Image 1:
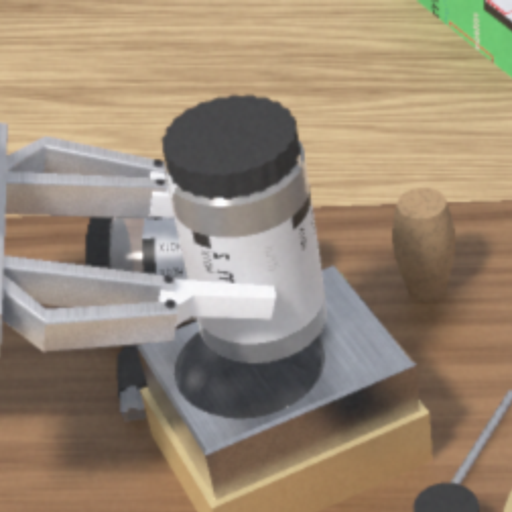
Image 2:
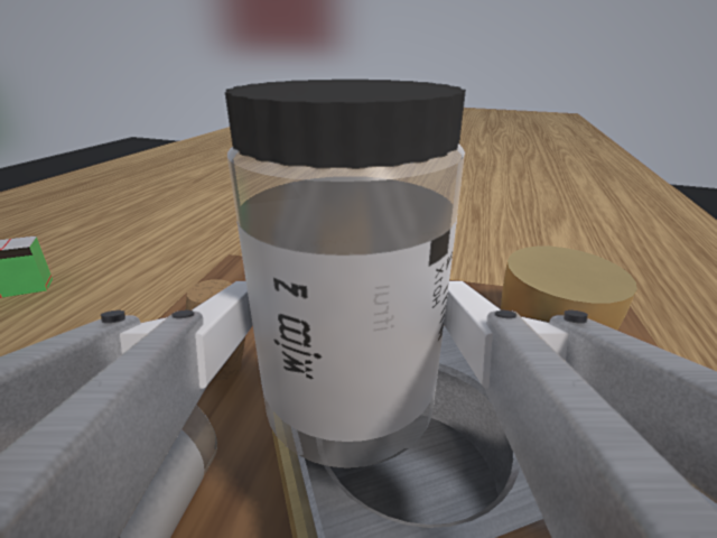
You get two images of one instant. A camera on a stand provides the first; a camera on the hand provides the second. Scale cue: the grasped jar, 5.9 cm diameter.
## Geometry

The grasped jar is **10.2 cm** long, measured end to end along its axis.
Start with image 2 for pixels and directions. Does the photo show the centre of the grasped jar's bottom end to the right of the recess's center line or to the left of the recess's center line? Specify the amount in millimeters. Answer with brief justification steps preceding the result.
Bottom at [350, 397], recess at [415, 424]
Gap along the axis ≈ 3.1 mm
Pushed straight in, it lands at [350, 403]
Its miss has a component of 67.0 px to the left
Scale that way ≈ 2.85 px/mm
Offset = 67.0 / 2.85 = 23.5 mm
So: left, 23.5 mm
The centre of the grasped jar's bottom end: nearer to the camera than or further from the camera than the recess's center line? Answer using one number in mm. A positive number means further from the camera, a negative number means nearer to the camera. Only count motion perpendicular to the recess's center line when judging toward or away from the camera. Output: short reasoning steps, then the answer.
Image 2: bottom at [350, 397], recess at [415, 424]
Image 1: bottom at [263, 321], recess at [249, 363]
Let g be the gap along the axis, d the offset away from image 2's camera, and s the offset to the right in image 2
s ≈ -23.6 mm
In image 2 it looks 5.2 mm out along the axis: 0.66 g + 0.74 d + 0.09 s = 5.2
In image 1 it looks 10.1 mm across the axis (right is positive): 0.99 d - 0.13 s = 10.1
Solving: g = 3.1 mm, d = 7.1 mm
So: 7.1
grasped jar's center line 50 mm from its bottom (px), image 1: [247, 234]
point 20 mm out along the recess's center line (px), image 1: [243, 330]
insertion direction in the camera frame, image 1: [0.10, 0.66, 0.75]
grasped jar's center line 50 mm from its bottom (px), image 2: [348, 275]
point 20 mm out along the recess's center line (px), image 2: [421, 381]
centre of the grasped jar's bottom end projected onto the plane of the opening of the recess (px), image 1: [264, 326]
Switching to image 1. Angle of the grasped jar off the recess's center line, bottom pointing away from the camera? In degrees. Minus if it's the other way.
-1
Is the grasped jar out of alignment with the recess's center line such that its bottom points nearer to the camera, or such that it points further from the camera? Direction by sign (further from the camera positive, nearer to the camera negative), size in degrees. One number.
-1
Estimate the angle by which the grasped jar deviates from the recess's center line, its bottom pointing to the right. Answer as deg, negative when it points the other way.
0
